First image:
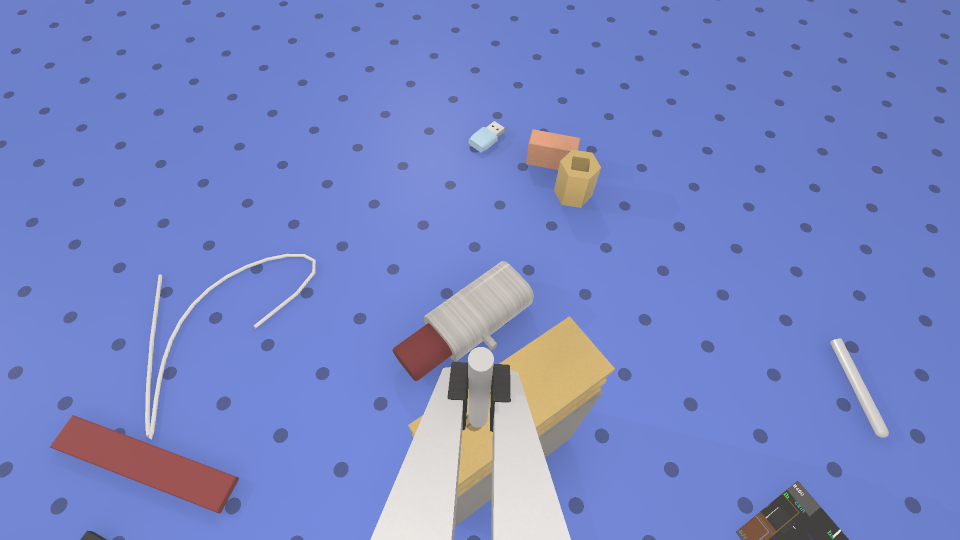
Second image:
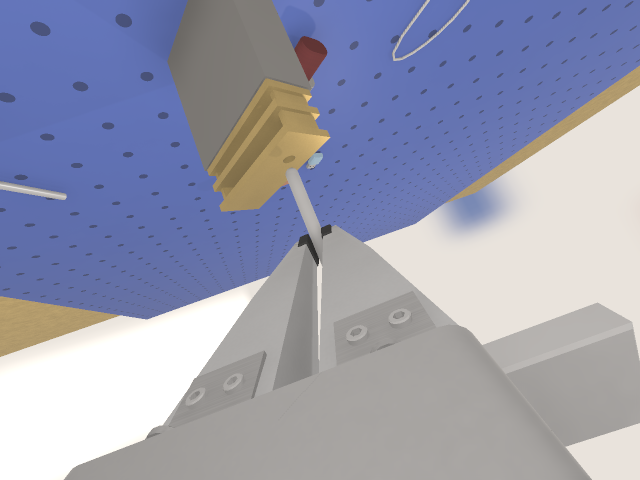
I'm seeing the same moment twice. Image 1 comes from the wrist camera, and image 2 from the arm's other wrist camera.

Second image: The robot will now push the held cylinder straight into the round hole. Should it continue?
Not yet. Move the held cylinder 1.6 mm right and 0.6 mm away from the camera. Then slide it straight in.
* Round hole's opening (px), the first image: (474, 421)
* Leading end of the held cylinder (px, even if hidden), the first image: (478, 420)
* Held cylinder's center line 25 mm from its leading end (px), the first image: (479, 400)
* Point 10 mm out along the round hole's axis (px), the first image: (474, 414)
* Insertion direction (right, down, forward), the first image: [-0.02, 0.51, 0.86]
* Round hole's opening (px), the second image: (289, 159)
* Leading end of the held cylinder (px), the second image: (289, 168)
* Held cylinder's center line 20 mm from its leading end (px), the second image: (303, 201)
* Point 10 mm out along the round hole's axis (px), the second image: (295, 175)
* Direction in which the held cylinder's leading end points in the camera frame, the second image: [-0.37, -0.91, 0.20]
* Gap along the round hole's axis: 5.5 mm
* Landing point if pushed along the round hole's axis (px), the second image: (286, 160)
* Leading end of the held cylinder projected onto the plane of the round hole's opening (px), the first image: (477, 423)
